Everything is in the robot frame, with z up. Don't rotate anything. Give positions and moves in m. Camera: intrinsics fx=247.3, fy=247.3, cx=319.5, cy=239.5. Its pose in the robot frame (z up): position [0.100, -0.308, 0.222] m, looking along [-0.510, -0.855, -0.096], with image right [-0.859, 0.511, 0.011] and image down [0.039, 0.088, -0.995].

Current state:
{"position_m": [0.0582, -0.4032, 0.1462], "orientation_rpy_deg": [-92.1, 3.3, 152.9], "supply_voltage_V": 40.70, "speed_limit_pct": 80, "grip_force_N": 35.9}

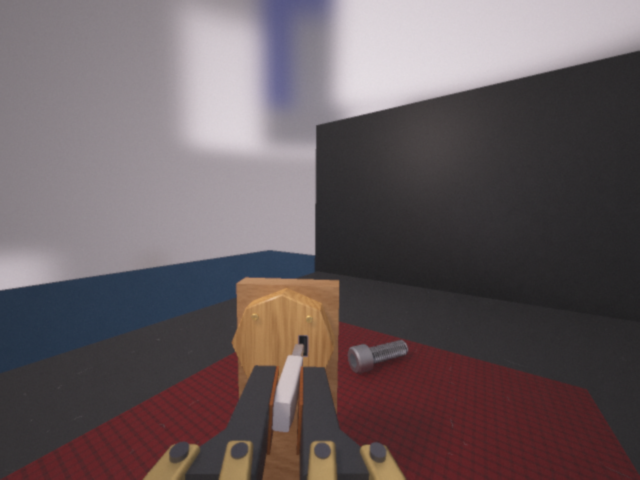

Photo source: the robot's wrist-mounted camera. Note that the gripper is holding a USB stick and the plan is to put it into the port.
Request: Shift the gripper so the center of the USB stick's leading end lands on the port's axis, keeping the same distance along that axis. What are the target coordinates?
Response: [0.0583, -0.4033, 0.1421]
